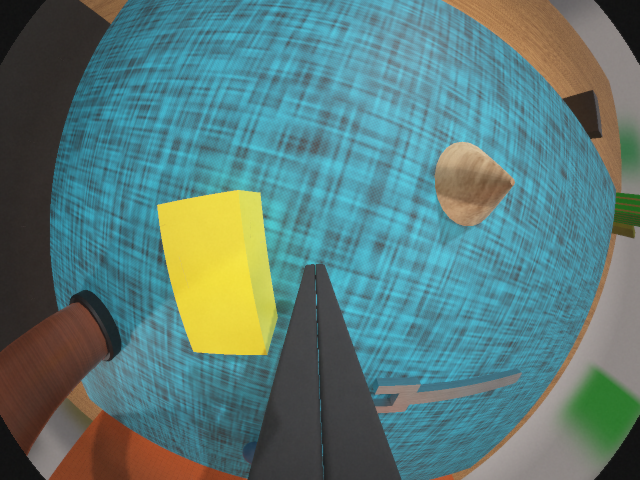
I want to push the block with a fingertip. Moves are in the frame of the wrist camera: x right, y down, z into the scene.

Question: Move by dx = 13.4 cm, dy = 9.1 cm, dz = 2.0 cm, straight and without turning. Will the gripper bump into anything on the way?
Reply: No.

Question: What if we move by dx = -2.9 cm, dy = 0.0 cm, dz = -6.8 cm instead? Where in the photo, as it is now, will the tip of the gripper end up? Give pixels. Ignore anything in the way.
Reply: [205, 301]

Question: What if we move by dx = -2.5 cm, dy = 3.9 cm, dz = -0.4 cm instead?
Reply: [272, 338]

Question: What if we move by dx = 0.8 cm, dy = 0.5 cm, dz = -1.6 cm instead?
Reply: [331, 284]

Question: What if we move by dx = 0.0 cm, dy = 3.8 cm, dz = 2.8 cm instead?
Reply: [316, 318]

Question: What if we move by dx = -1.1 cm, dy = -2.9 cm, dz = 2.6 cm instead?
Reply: [299, 221]

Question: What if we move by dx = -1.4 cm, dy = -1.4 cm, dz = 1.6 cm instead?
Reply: [294, 245]
